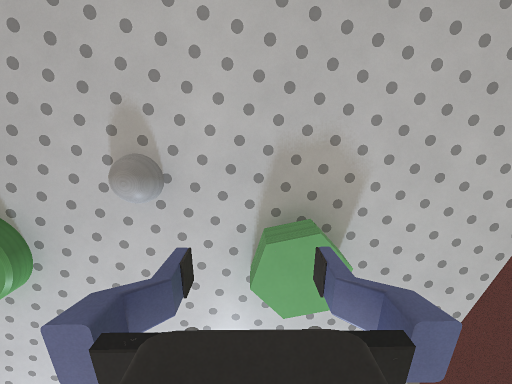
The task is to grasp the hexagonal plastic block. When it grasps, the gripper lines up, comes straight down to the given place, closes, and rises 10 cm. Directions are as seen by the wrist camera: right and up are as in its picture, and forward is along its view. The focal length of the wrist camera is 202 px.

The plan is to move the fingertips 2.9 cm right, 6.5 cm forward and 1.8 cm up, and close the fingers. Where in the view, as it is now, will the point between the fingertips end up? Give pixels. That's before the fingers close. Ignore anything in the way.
[287, 216]

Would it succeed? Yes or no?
No
